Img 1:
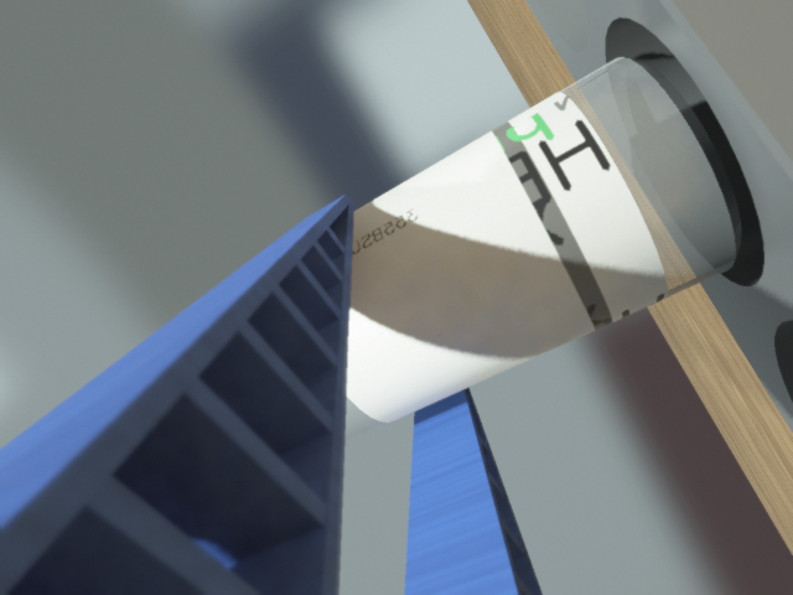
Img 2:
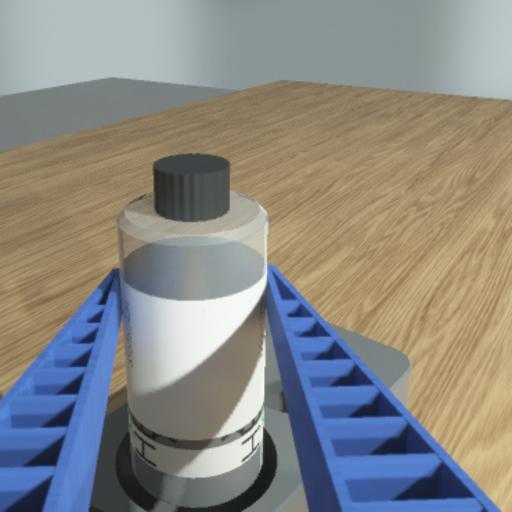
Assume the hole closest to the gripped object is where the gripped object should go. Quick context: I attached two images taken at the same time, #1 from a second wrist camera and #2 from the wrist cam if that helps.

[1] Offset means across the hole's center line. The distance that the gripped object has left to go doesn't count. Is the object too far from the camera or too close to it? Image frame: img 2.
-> Too close to the camera, by 2.1 mm.
